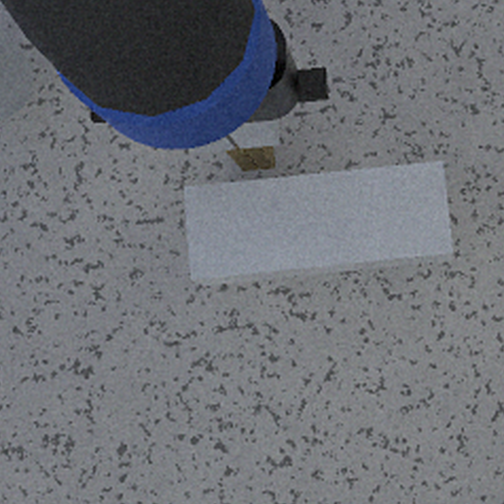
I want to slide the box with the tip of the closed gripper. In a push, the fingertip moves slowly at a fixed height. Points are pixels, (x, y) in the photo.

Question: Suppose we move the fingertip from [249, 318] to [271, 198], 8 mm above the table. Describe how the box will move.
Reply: It slides, and turns clockwise by about 35° (seen from above).
